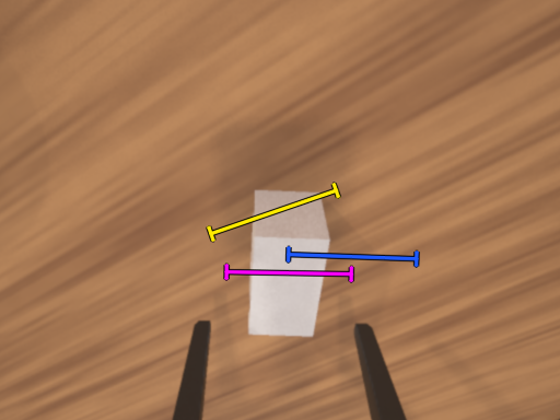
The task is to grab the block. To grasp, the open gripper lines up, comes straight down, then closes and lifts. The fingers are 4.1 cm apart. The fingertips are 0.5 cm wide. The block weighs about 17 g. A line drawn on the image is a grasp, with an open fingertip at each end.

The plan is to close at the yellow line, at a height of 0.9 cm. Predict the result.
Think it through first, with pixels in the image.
Open fingertips: [211, 233] and [336, 190]
Way in: clear.
The fingers overlap it by 1.4 cm from their tips.
They meet a corner or a slope.
That's too steep for friction to hold.
Answer: It slips out as the fingers close.
